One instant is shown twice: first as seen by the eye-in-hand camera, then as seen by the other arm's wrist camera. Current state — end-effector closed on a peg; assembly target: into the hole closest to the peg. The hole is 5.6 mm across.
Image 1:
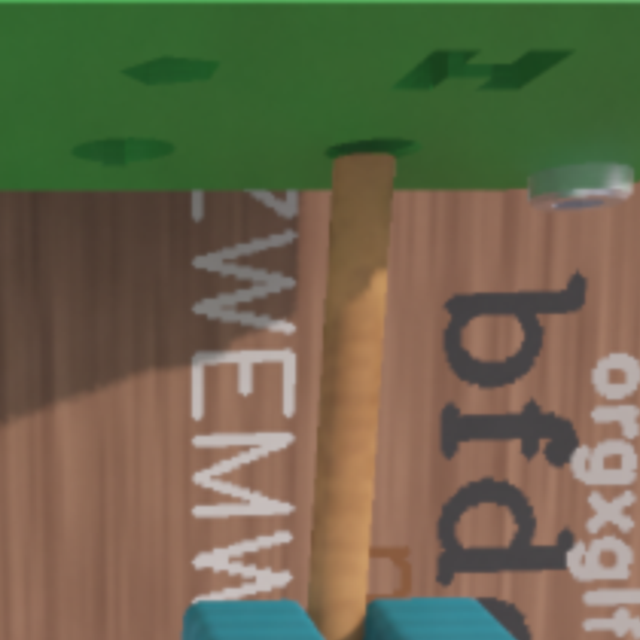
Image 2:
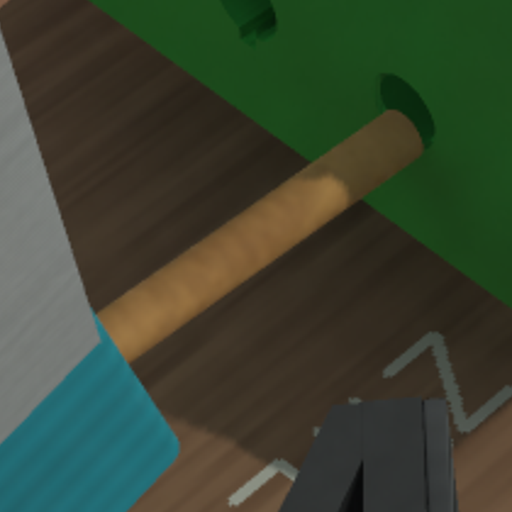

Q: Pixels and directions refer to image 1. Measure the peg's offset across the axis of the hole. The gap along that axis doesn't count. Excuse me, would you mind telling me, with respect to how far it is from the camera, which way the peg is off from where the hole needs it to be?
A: Too far from the camera
